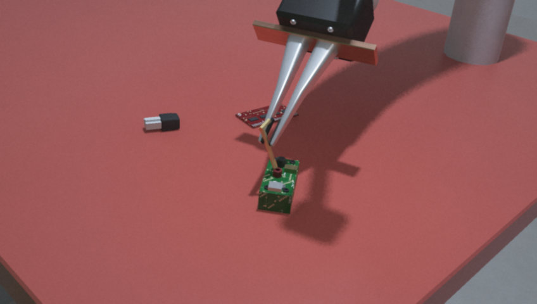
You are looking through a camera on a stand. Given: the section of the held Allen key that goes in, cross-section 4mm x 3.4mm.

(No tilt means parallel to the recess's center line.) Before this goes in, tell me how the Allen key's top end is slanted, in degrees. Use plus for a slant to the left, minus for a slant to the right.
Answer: +22°
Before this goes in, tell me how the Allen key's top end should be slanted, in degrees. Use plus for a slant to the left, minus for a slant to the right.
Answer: -22°
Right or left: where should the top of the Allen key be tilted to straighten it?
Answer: right
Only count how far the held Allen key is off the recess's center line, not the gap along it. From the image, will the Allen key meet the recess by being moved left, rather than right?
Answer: No
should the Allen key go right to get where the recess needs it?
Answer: yes
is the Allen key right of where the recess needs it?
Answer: no
